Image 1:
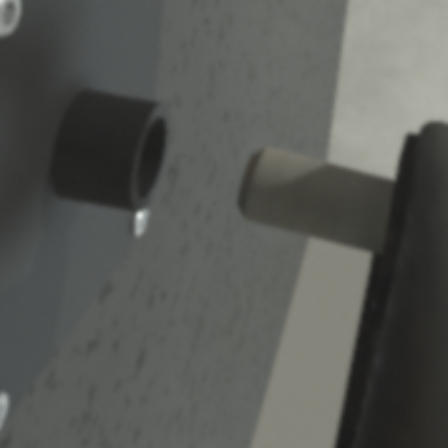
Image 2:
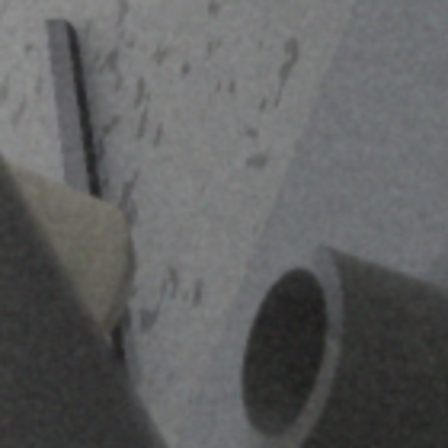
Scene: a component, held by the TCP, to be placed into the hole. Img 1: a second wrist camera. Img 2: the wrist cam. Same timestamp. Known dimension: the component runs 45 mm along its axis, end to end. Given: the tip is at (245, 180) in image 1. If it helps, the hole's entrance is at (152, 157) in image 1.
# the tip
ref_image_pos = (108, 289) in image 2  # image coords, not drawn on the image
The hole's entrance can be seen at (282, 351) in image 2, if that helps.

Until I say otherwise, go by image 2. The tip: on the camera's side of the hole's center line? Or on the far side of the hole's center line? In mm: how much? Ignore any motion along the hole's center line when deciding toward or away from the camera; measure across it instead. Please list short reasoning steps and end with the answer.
Image 2: tip at (108, 289), hole at (282, 351)
Image 1: tip at (245, 180), hole at (152, 157)
Let g be the gap along the axis, d the offset away from image 2's camera, and s the offset downward in image 2
s ≈ -0.1 mm
In image 2 it looks 10.2 mm out along the axis: 0.9 g + 0.43 d = 10.2
In image 1 it looks 0.7 mm across the axis (down is positive): -0.7 d - 0.72 s = 0.7
Solving: g = 11.8 mm, d = -0.9 mm
Final answer: 0.9 mm to the camera's side
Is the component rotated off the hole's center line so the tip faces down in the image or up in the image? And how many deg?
4° down
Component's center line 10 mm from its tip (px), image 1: (324, 200)
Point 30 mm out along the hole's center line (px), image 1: (392, 200)
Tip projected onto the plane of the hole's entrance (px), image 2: (290, 352)
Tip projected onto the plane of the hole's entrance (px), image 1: (149, 162)
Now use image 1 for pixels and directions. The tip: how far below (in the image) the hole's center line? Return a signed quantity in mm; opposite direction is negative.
+0.7
